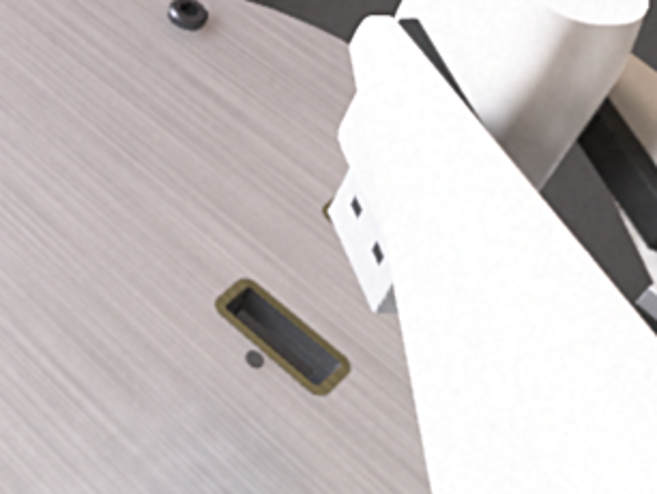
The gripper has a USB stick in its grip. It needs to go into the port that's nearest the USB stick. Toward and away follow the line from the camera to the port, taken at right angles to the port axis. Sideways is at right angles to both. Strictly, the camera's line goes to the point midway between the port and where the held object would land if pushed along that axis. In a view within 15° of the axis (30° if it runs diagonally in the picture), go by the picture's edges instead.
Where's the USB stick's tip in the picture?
(371, 260)
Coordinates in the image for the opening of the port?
(281, 335)
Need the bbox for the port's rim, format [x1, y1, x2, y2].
[223, 285, 341, 388]
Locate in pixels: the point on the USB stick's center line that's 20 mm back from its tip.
(440, 142)
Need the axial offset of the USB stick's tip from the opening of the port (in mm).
21.7
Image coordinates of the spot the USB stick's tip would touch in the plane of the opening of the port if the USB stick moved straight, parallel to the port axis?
(304, 368)
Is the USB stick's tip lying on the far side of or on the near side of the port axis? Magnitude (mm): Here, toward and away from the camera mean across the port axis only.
2.2 mm to the near side
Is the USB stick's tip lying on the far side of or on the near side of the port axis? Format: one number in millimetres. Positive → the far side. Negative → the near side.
-2.2
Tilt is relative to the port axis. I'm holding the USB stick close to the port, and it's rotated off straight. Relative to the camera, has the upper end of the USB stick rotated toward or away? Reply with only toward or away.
toward
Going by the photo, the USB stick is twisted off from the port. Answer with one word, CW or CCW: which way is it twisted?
CW
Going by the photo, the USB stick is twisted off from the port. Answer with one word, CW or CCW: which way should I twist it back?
CCW
